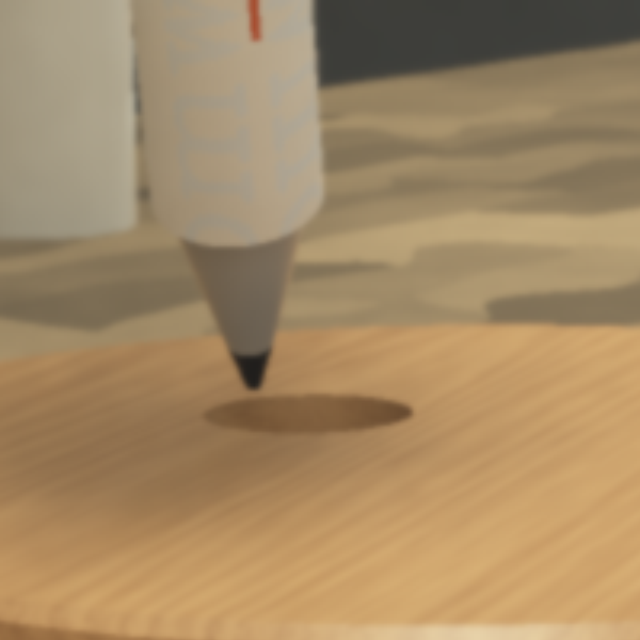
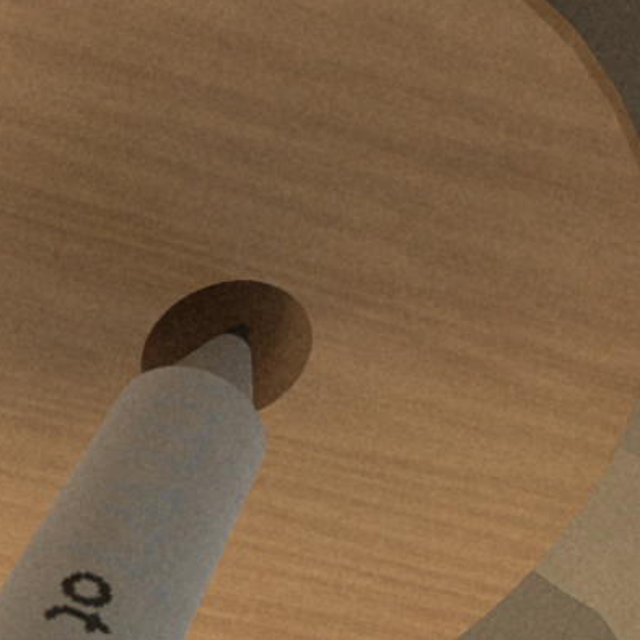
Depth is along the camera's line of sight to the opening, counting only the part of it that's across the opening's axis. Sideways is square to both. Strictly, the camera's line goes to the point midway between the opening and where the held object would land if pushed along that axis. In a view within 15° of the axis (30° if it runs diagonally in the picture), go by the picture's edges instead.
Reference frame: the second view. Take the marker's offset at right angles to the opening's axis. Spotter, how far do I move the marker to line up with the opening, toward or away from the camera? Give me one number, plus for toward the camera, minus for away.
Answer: -4.5 mm

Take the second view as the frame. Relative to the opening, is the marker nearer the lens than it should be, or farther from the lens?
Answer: Nearer

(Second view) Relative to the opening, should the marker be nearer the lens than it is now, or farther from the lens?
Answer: Farther

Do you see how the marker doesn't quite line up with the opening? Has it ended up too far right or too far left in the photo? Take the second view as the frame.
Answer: It's ended up too far right.

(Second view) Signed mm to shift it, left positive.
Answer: 2.8 mm

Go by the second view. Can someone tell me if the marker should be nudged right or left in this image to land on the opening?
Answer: It should be nudged left.

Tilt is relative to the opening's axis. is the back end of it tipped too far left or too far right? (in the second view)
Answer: left
